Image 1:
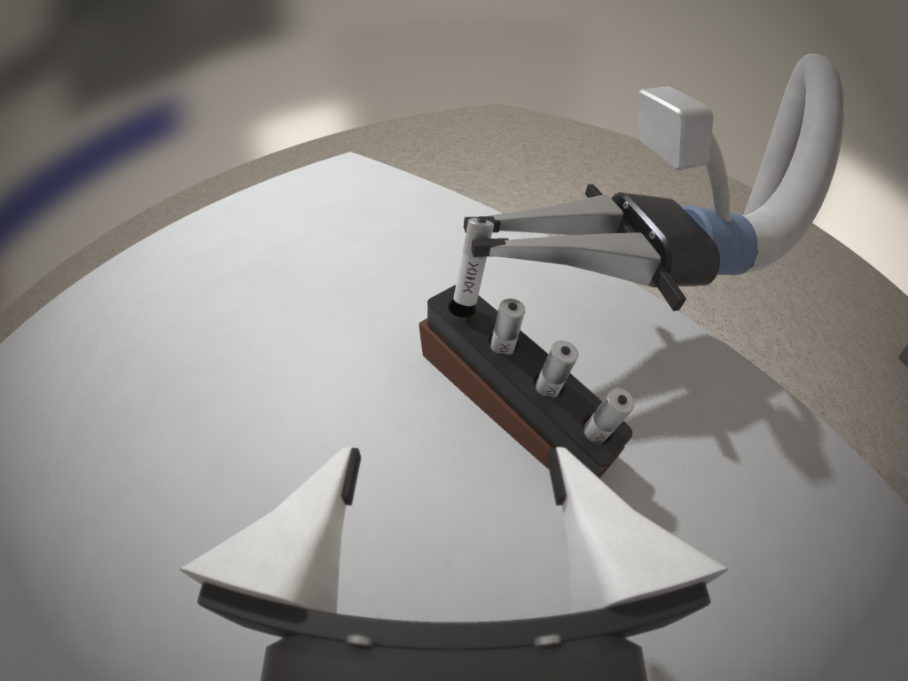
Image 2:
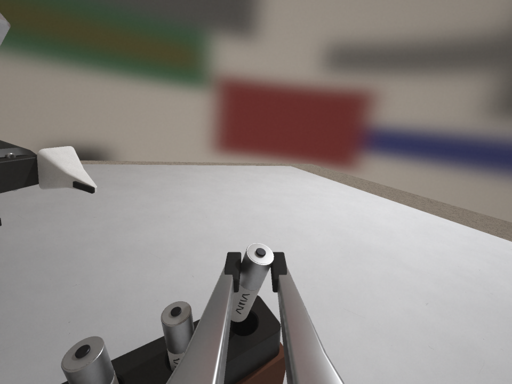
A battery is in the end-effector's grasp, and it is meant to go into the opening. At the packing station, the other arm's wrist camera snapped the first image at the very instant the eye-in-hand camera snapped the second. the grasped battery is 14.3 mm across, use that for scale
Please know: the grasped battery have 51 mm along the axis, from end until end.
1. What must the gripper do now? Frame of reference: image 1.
Tilt the battery's rear end 5.0° left and 18.0° closer to the camera, pivoting on its leading end. Shift the battery 1.1 mm left and 4.0 mm farther from the camera. Then slide it straight in.
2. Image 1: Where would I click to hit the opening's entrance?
[462, 306]
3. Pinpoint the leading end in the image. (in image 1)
[465, 300]
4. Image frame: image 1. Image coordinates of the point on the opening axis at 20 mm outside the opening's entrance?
[465, 283]
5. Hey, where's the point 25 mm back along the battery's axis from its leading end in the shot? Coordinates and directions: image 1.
[473, 262]
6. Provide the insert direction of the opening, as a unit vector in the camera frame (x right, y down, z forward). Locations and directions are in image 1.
[-0.05, 0.63, 0.78]
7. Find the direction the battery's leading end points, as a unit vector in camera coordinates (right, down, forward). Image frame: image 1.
[-0.17, 0.82, 0.54]
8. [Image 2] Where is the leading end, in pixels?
[236, 310]
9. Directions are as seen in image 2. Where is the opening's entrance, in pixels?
[243, 321]
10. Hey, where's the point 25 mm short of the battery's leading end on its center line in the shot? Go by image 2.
[247, 284]
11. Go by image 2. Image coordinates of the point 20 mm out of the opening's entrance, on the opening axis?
[243, 297]
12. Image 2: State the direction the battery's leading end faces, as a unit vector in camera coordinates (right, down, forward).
[-0.28, 0.83, 0.49]
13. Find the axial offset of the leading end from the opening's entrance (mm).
9.7
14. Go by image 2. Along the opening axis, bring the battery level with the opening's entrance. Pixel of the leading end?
[237, 321]
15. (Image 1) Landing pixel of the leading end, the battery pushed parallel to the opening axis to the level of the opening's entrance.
[463, 311]
